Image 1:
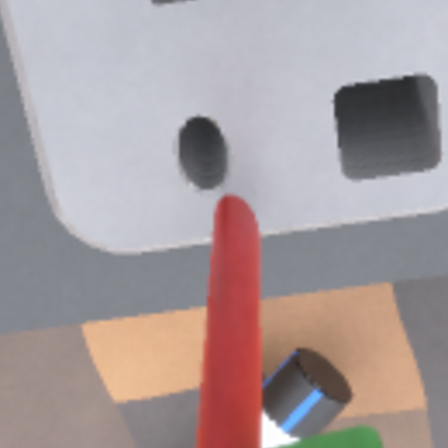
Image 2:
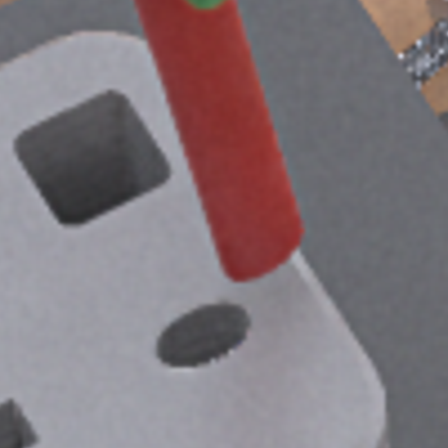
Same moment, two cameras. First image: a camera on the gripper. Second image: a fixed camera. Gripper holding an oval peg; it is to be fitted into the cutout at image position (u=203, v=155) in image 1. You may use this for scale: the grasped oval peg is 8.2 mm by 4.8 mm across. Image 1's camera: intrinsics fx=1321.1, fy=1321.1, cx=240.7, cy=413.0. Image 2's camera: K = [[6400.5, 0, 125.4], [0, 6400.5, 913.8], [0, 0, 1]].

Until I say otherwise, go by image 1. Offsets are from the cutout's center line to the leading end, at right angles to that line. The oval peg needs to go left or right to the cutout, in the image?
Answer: Left
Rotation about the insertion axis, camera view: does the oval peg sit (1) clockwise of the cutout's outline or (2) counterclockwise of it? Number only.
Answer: 2
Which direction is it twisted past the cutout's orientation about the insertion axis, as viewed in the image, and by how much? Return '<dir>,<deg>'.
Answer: counterclockwise,8
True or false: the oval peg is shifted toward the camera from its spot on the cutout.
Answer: False
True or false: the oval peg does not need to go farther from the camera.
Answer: True
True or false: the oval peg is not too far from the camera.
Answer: False
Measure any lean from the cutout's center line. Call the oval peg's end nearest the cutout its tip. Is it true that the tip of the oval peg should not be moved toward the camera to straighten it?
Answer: No
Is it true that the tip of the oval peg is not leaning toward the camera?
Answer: Yes
